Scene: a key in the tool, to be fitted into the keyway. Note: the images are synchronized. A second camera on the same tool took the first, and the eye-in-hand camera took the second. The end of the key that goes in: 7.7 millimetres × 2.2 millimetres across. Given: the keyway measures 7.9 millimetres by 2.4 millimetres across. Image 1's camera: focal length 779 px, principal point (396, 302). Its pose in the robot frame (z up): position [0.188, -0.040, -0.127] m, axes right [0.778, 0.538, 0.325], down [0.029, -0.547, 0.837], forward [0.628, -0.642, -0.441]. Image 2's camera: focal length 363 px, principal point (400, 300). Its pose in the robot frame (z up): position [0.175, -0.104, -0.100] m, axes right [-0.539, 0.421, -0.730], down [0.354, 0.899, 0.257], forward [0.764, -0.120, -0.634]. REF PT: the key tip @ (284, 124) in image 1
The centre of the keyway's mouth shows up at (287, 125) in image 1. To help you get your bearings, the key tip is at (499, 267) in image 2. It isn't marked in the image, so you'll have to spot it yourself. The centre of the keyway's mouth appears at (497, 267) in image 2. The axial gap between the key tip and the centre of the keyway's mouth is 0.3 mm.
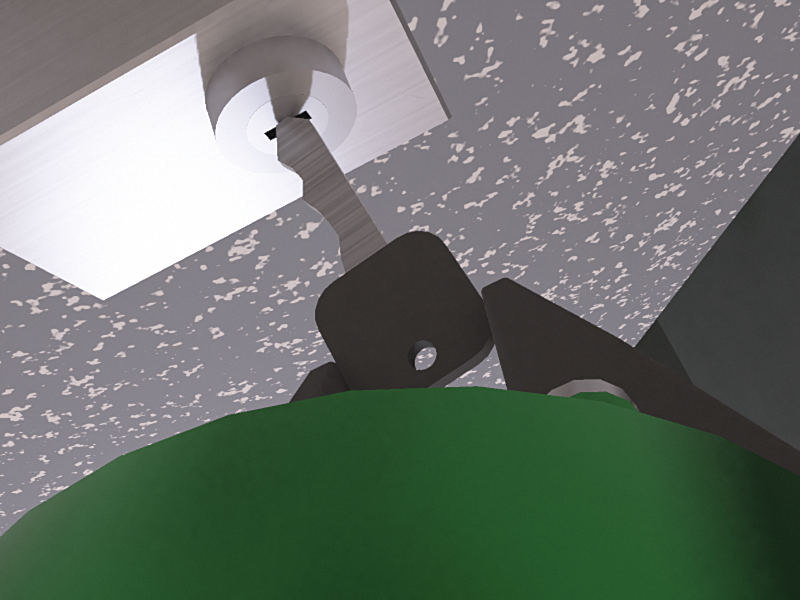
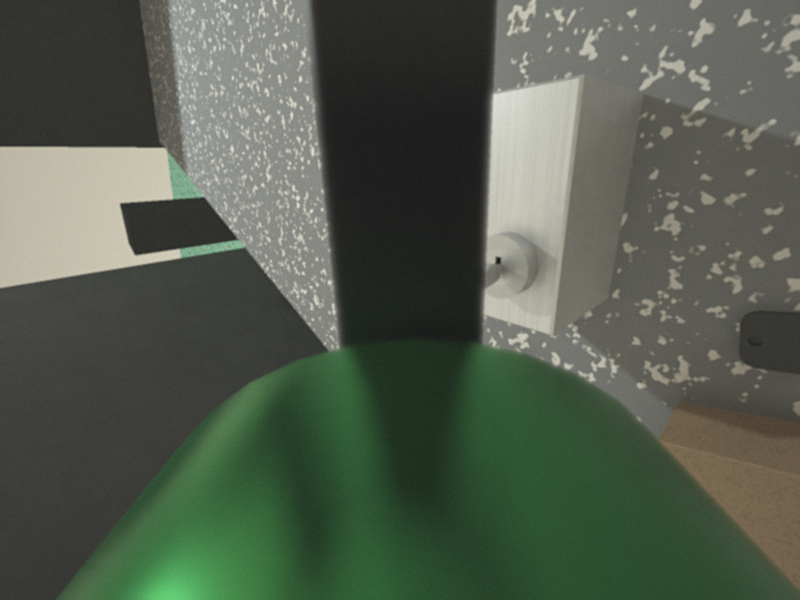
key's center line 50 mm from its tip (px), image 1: (433, 371)
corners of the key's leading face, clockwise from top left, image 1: (275, 125), (287, 116), (293, 124), (282, 132)
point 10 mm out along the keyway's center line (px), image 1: (304, 172)
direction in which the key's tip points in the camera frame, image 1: [-0.46, -0.76, 0.47]
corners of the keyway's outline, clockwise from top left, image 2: (495, 256), (501, 257), (500, 278), (494, 277)
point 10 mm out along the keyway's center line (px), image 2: (481, 273)
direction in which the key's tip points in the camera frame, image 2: [0.71, -0.40, 0.58]
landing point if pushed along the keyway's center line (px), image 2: (500, 267)
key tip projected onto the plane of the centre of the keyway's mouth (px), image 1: (284, 123)
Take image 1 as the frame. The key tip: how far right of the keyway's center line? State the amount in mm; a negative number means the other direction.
-0.4
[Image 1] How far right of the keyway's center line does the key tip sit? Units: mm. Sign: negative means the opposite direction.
-0.4
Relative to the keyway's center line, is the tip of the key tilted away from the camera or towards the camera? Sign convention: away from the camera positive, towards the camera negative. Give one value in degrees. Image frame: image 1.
2
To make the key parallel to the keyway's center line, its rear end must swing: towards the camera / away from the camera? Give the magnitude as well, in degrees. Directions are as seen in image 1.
away, 2°
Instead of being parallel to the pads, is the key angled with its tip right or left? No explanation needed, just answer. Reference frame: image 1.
left
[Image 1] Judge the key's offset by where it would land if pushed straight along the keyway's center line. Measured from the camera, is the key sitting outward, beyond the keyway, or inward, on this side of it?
Inward
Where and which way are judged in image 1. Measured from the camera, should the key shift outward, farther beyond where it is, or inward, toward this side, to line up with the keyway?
Outward
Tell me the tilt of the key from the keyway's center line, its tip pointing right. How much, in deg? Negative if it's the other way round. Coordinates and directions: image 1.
-9
